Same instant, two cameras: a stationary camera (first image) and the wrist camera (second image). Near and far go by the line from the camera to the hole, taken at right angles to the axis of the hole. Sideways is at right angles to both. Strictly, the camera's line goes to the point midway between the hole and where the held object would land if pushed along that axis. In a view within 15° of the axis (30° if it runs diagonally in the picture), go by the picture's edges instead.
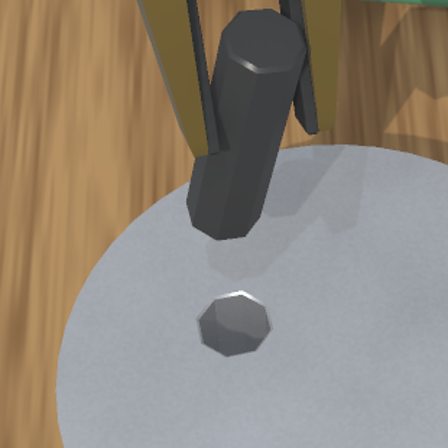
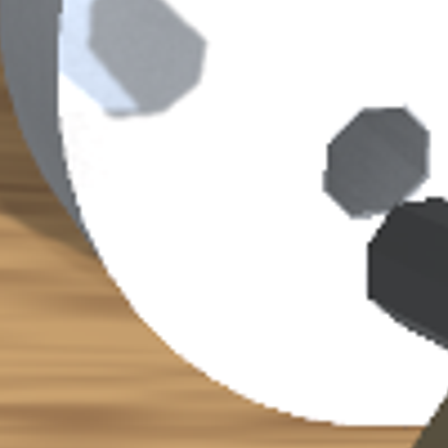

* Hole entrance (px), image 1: (234, 323)
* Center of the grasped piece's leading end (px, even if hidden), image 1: (222, 211)
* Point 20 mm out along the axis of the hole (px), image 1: (228, 250)
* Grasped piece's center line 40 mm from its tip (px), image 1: (263, 42)
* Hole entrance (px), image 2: (378, 162)
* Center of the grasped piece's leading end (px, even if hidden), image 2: (415, 258)
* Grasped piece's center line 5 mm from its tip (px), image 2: (446, 272)
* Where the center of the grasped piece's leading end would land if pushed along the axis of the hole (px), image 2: (319, 164)
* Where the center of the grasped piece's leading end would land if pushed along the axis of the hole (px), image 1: (229, 290)
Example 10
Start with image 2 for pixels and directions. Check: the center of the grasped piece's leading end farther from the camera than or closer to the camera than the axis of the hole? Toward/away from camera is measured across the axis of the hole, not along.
Closer
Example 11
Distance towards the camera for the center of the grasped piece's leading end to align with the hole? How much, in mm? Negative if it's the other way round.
-4.6
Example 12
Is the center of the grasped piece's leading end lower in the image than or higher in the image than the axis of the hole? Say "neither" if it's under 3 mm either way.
Lower
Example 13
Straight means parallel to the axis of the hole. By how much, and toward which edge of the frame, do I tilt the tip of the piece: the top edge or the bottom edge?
10° toward the top edge
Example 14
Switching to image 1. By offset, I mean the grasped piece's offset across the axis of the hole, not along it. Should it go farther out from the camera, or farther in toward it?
Farther in toward the camera, 6.0 mm.
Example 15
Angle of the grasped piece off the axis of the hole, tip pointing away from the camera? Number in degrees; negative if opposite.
3
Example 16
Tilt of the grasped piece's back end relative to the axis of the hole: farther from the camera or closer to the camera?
Closer
